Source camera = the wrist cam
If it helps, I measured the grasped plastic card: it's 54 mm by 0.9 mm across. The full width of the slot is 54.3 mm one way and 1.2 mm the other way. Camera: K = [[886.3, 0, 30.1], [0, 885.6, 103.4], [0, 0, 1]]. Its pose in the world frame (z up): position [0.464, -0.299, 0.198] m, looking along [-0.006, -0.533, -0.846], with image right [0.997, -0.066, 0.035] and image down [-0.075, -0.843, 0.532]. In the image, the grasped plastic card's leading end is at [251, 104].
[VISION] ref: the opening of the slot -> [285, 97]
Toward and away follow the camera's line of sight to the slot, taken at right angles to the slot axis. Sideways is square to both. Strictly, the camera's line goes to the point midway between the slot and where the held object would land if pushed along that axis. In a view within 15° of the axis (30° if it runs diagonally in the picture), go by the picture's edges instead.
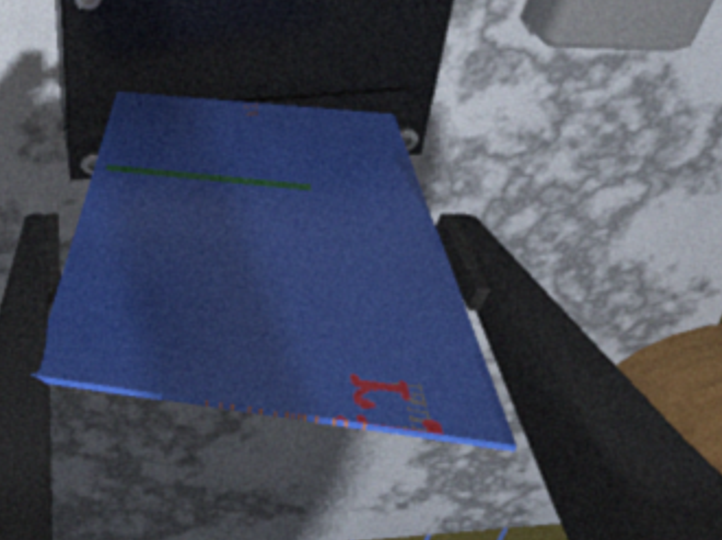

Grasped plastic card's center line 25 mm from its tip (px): [253, 162]
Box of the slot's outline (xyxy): [166, 86, 405, 108]
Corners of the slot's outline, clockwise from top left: [166, 104], [405, 86], [404, 90], [166, 108]
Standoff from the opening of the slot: 13.5 mm
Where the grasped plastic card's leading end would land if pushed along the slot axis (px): [235, 70]
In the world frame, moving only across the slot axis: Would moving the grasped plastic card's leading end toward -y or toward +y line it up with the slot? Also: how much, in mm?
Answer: 7.7 mm -y
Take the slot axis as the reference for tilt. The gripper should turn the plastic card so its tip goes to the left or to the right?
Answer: So the tip goes to the left.
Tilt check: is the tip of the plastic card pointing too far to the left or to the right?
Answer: right
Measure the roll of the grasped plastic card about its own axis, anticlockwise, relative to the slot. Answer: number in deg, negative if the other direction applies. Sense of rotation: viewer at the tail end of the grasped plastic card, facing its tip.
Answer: -3
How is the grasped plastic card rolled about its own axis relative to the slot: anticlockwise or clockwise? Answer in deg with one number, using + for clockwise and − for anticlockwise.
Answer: +3
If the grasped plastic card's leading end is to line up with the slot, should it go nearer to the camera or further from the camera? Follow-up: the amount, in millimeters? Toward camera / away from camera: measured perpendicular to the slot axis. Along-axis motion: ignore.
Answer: 11.9 mm further
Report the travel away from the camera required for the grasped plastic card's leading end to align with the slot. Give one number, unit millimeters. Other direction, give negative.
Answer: +11.9
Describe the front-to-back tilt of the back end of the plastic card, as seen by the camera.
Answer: Leaning toward the camera
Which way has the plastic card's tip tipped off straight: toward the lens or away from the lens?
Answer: Away from the lens, by 13°.
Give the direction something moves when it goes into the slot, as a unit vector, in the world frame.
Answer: [0.00, 0.00, -1.00]
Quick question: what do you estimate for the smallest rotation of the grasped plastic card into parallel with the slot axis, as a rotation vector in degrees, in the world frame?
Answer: [8, 13, 0]
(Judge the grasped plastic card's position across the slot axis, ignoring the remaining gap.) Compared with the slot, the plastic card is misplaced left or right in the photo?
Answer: Left
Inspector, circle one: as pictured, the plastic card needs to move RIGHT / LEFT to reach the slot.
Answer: Right
